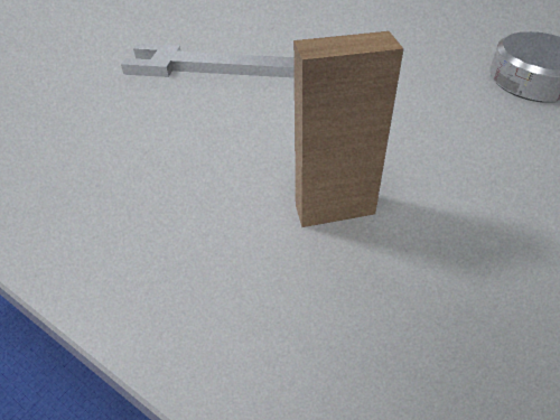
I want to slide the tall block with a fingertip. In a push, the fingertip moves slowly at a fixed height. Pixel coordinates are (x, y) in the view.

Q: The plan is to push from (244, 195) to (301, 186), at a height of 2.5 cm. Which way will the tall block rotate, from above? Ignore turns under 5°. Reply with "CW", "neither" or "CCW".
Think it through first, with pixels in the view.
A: In the view, it goes mostly right.
The center of mass is at (340, 140). Projected to the push's height, it's at (337, 185).
The push's line passes through the center of mass.
Pushing right, through the center of mass, slides it with almost no turn.
Answer: neither
